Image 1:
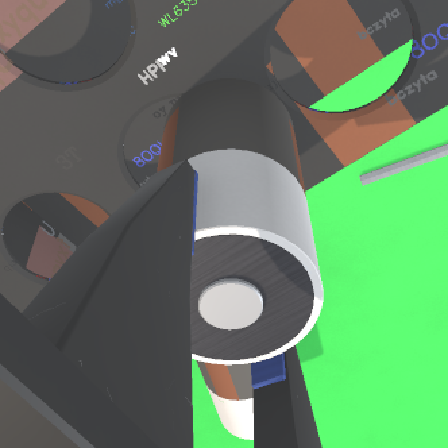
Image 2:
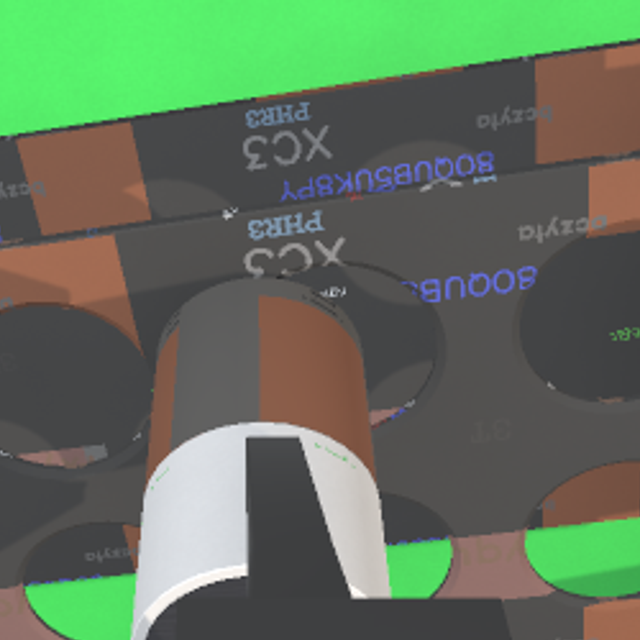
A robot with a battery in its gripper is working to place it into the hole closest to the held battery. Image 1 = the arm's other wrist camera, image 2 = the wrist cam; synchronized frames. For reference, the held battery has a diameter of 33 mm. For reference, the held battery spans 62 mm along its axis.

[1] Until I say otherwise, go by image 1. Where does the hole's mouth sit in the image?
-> (188, 156)
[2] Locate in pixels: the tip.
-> (228, 139)
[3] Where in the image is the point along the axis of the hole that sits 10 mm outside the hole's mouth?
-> (186, 178)
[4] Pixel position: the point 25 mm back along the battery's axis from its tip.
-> (229, 192)
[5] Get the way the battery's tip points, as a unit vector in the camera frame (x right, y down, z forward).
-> [0.00, -0.58, 0.81]
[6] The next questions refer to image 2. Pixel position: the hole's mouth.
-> (333, 359)
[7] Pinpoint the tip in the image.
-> (259, 362)
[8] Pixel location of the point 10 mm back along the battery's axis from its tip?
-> (259, 401)
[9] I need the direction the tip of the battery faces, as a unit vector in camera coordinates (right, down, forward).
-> [0.03, -0.63, 0.77]
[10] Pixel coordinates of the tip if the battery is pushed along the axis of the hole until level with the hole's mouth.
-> (259, 359)
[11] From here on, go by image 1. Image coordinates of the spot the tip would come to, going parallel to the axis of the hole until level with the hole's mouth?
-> (228, 137)
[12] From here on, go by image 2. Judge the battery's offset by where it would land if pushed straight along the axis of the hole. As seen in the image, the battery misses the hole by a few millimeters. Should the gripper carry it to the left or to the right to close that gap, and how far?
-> To the right, 11.9 mm
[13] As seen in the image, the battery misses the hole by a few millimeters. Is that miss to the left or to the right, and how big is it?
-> To the left, 11.9 mm
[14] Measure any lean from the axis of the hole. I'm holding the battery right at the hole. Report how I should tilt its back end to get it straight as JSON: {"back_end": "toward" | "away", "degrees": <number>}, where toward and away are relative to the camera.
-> {"back_end": "toward", "degrees": 3}
